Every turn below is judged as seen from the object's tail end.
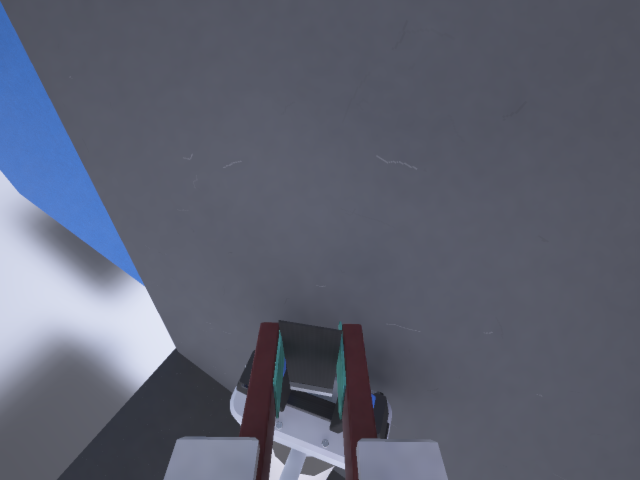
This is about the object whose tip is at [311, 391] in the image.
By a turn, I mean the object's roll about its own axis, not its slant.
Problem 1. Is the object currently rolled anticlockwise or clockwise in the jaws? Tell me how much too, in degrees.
9° clockwise
